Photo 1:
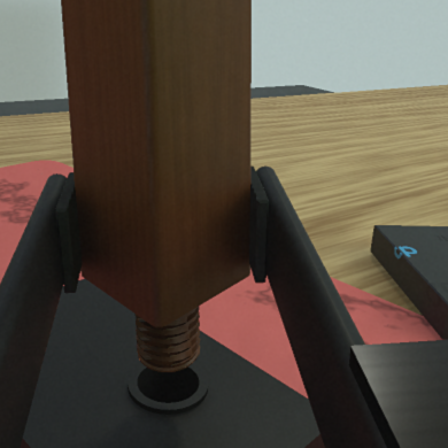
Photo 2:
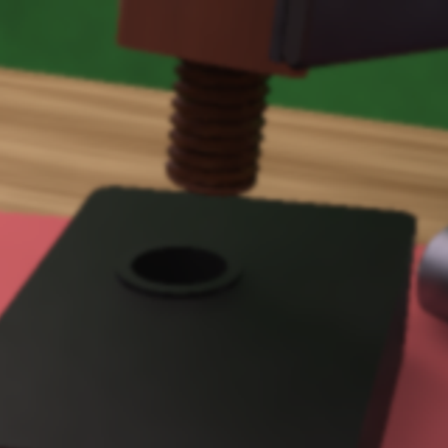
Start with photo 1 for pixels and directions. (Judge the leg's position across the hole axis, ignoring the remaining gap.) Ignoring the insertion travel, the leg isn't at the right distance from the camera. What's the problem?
It's too close to the camera.

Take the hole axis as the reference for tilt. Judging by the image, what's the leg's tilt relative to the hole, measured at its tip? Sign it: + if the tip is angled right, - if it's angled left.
4°

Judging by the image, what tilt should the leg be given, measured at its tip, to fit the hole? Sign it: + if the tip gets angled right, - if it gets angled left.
-4°

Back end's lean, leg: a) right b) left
b

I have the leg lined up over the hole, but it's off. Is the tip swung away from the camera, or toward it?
Away from the camera.
